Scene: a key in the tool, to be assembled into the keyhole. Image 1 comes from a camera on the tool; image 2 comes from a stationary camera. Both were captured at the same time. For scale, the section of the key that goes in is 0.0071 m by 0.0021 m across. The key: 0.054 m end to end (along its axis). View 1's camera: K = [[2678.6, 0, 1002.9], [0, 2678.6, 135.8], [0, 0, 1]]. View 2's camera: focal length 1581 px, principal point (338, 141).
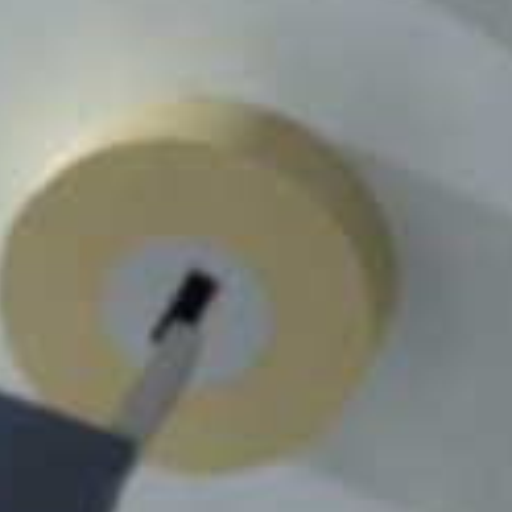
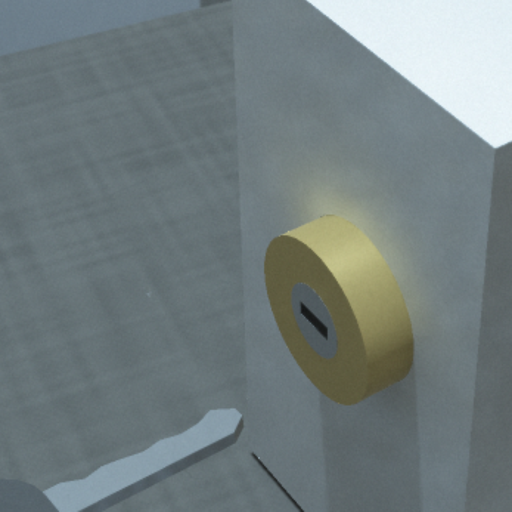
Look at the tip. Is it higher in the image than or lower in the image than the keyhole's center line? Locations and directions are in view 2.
Lower

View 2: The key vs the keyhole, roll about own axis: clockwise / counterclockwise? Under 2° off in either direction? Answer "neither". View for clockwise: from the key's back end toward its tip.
Counterclockwise

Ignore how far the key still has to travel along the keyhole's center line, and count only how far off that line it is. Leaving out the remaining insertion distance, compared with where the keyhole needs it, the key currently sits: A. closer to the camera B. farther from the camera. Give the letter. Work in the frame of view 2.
A
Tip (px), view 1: (185, 348)
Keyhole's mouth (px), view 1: (185, 311)
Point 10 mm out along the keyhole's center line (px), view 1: (147, 370)
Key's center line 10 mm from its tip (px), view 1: (142, 417)
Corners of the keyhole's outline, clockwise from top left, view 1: (191, 265), (223, 282), (178, 356), (147, 339)
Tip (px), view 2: (239, 417)
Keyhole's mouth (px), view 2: (314, 320)
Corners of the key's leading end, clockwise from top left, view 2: (234, 408), (242, 415), (243, 426), (236, 419)
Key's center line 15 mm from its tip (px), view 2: (152, 461)
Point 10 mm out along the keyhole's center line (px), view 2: (261, 346)
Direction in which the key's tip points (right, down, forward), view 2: [0.82, -0.34, 0.46]
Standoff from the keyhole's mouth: 20.1 mm
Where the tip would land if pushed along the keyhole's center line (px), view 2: (348, 362)
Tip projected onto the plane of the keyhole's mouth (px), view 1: (258, 230)

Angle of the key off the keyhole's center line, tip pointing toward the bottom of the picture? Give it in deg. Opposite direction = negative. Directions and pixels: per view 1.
0

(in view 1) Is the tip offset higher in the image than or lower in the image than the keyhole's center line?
Higher
